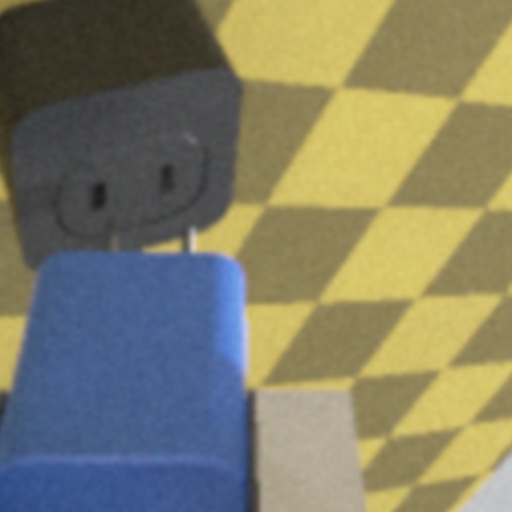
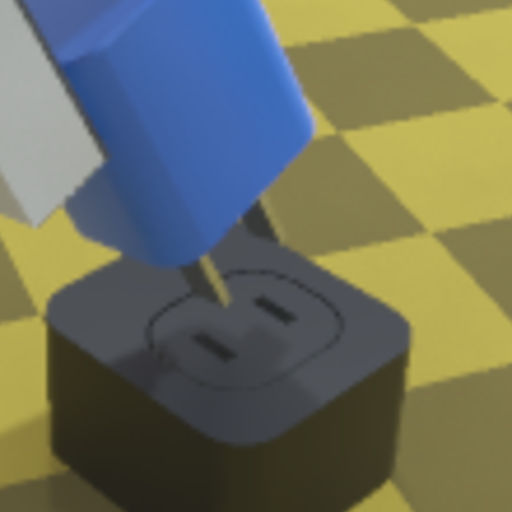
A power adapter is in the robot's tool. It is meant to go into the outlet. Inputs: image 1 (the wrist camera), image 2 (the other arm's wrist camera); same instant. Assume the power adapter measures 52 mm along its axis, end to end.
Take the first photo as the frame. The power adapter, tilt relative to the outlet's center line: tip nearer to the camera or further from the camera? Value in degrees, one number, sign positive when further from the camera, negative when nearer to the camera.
+17
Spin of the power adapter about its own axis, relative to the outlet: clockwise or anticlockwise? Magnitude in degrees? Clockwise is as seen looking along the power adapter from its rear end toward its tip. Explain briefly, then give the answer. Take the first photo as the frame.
Across its tip, its midline runs from [107, 230] to [192, 230]
Matched to the outlet, that would run from [107, 230] to [192, 231]
So it's rolled about 1° anticlockwise
Answer: Anticlockwise, 1°
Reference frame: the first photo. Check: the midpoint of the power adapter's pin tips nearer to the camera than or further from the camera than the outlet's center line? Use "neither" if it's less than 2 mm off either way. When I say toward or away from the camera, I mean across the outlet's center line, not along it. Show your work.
The first photo: tip at [150, 230], outlet at [133, 187]
The second photo: tip at [241, 268], outlet at [244, 328]
Let g be the gap along the axis, d the offset away from the first photo's camera, and s the offset to the right in the first photo
s ≈ 0.0 mm
In the first photo it looks 7.6 mm out along the axis: 0.79 g + 0.61 d = 7.6
In the second photo it looks 8.4 mm out along the axis: 0.79 g - 0.29 d + 0.55 s = 8.4
Solving: g = 10.3 mm, d = -0.9 mm
Answer: neither
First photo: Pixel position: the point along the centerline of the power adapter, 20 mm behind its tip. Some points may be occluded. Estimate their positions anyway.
[140, 322]
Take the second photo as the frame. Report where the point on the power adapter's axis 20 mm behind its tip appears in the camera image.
[188, 166]
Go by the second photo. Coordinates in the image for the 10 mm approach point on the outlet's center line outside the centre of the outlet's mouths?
[247, 272]
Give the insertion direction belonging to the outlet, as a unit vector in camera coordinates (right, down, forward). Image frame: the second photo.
[0.01, 0.84, 0.55]
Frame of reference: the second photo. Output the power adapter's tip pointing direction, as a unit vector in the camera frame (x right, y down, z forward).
[0.41, 0.71, 0.57]
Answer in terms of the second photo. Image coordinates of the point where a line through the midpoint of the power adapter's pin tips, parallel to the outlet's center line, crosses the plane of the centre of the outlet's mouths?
[238, 325]
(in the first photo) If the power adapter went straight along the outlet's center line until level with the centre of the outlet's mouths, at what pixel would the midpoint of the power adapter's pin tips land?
[132, 184]
